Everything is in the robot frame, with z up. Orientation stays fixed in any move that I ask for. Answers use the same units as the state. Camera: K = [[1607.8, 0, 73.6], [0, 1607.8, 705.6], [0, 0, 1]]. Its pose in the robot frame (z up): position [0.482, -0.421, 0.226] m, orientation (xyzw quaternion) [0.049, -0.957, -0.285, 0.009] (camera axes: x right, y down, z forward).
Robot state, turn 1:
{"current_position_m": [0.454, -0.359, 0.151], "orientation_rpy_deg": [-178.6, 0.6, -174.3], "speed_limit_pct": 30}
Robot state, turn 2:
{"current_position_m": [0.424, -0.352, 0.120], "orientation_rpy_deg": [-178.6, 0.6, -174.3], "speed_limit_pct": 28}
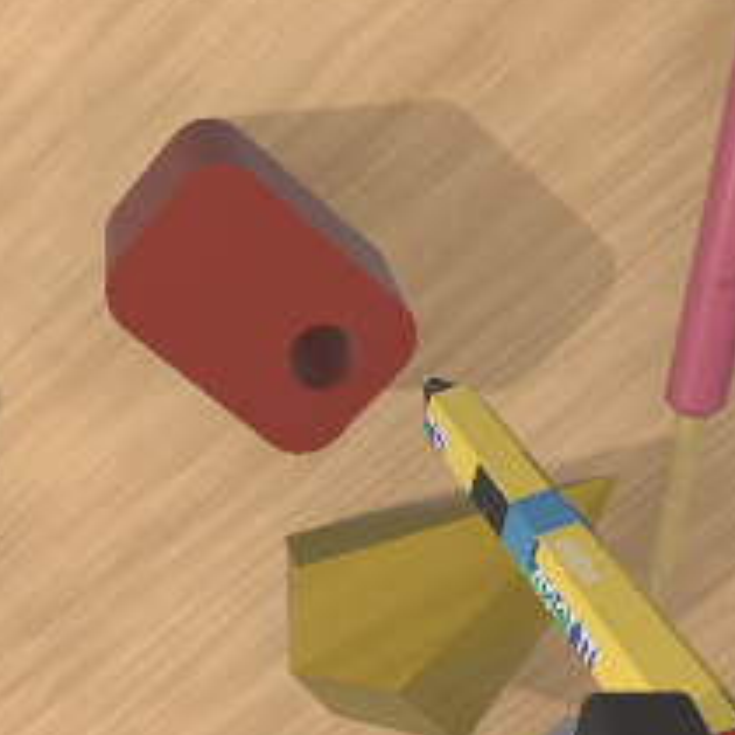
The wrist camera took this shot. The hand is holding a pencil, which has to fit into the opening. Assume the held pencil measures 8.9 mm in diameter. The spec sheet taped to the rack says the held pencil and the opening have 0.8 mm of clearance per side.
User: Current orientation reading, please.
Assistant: [-178.6, 0.6, -174.3]

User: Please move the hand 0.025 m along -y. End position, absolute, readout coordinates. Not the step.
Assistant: [0.424, -0.377, 0.120]
